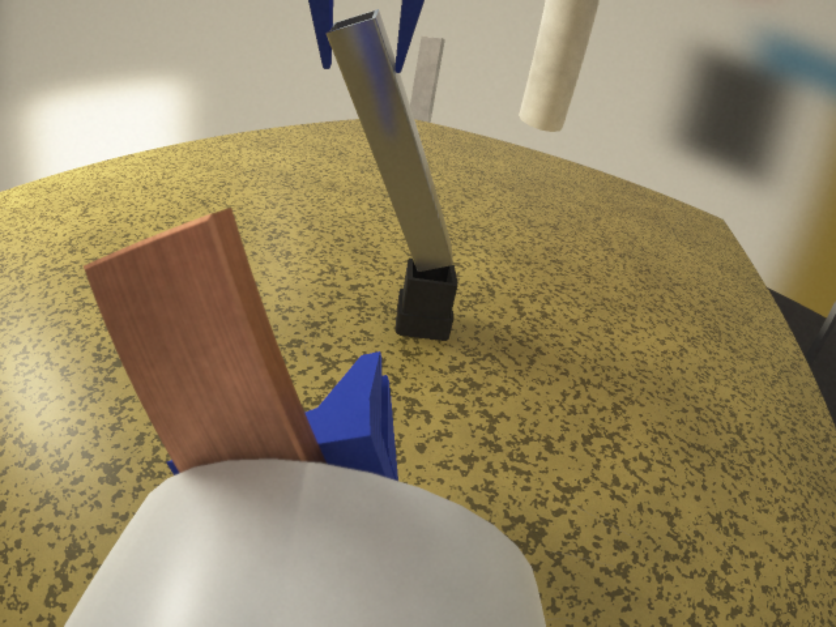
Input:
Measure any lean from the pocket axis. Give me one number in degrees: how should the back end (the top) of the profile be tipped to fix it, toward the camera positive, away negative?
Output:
-22°
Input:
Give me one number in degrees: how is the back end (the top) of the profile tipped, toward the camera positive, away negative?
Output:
+22°
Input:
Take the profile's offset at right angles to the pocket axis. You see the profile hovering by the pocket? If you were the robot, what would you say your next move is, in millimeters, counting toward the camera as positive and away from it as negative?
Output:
+2.7 mm
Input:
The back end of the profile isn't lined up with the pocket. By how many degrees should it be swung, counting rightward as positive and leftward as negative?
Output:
+21°
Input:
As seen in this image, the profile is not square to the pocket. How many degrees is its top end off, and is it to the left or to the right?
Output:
21 degrees, to the left
